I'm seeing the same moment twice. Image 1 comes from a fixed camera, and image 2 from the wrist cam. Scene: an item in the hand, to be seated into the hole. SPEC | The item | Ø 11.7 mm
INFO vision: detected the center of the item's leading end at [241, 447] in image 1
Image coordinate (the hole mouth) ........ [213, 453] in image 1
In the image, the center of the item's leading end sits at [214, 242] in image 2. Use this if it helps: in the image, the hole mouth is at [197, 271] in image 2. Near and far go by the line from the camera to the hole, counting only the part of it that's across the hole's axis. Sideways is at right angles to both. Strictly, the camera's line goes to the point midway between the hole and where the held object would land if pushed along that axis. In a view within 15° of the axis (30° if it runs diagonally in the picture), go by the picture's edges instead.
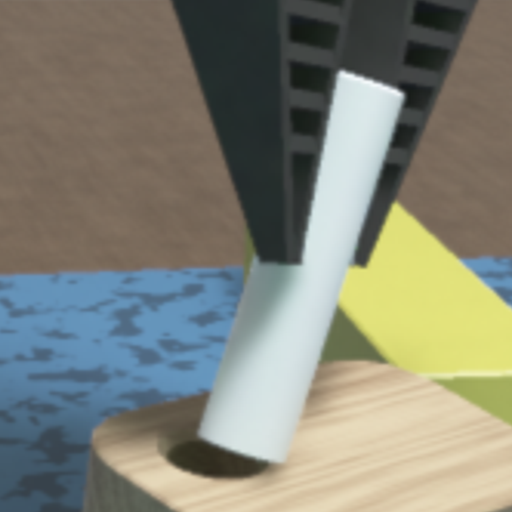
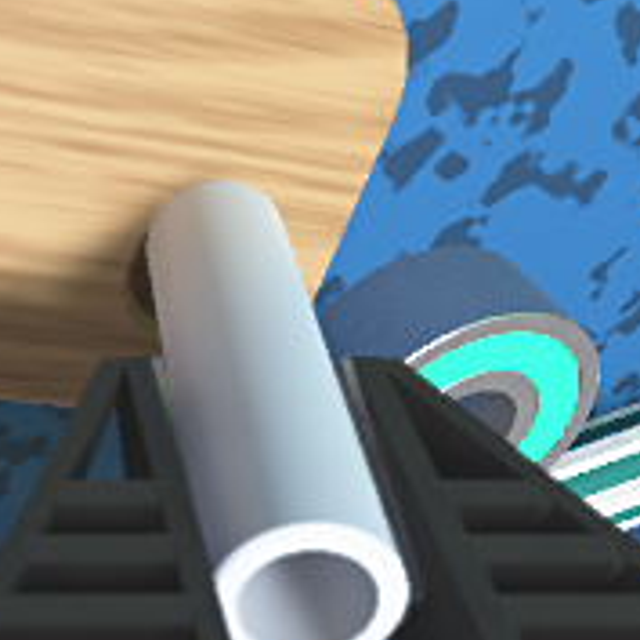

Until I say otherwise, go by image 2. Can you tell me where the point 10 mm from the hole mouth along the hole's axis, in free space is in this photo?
[253, 320]
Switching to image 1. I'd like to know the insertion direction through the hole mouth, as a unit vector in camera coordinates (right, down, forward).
[-0.14, 0.89, 0.44]
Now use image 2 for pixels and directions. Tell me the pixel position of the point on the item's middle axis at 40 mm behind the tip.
[284, 517]
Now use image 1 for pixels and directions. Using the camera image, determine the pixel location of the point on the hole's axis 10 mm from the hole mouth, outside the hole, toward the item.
[224, 383]
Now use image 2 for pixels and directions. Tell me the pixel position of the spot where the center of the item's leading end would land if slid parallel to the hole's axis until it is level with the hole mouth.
[201, 232]
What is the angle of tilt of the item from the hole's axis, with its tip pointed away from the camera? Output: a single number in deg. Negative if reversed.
16
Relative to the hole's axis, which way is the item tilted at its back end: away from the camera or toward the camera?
toward
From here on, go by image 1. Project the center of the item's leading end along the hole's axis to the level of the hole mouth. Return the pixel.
[239, 463]
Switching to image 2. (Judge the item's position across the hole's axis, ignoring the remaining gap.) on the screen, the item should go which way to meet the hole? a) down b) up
a
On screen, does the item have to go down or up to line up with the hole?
Down
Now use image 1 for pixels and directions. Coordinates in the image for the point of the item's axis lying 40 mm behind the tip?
[338, 146]
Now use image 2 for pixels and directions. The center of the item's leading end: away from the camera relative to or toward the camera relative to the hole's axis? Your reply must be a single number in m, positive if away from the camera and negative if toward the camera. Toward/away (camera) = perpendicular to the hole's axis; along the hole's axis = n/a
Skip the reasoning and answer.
-0.0027
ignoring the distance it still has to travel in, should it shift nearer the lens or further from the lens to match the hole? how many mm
further from the lens, 2.7 mm
